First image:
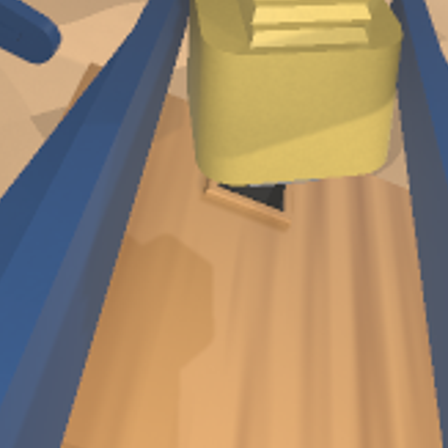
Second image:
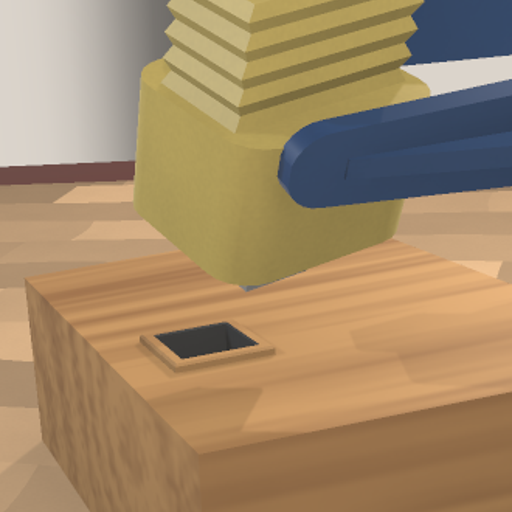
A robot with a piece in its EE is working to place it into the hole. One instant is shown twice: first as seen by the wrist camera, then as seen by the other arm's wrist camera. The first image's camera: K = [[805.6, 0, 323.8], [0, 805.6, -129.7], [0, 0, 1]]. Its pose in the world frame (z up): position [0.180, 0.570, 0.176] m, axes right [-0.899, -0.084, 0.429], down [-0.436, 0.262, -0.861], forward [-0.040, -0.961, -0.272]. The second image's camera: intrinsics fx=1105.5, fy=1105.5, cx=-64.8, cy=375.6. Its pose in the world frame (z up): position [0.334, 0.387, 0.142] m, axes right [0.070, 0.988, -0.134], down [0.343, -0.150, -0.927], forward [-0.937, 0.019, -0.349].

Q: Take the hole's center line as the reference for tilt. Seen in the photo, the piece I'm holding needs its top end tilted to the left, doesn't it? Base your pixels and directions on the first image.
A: No
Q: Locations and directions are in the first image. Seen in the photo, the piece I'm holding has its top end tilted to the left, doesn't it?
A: Yes
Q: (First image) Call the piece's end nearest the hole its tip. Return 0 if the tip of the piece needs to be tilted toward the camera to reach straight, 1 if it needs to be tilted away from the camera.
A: 0
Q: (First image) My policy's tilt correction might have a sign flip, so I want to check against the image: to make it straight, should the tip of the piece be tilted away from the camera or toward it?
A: The tip should be tilted toward the camera.
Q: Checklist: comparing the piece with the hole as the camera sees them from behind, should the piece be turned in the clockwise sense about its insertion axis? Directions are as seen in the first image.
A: Yes
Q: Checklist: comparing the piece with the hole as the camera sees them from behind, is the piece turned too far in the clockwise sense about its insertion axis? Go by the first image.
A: No
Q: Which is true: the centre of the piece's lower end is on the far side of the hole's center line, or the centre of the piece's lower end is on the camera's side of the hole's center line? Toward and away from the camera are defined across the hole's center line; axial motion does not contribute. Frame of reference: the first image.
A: camera's side
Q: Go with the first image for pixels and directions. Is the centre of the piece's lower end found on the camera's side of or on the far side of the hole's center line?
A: camera's side
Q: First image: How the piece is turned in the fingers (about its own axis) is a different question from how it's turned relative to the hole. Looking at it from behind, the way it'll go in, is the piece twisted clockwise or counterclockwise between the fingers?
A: counterclockwise
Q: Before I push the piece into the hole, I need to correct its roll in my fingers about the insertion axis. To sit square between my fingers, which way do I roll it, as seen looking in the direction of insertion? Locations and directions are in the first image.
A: Clockwise
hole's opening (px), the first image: (253, 175)
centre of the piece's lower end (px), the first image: (278, 161)
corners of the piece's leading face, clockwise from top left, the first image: (241, 143), (303, 138), (317, 181), (250, 187)
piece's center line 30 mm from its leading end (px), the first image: (290, 11)
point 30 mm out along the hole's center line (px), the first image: (320, 51)
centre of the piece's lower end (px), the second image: (253, 263)
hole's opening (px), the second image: (204, 339)
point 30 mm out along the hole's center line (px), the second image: (195, 162)
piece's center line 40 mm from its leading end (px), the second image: (289, 32)
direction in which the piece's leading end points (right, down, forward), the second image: [0.06, 0.76, 0.65]
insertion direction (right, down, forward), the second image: [0.13, 0.93, 0.35]
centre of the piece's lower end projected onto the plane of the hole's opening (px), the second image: (256, 329)
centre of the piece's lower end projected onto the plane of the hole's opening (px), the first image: (252, 210)
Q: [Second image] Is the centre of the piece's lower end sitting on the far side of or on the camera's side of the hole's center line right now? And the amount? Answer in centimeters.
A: far side, 0.4 cm
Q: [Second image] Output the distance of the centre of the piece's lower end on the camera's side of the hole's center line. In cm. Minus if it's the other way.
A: -0.4
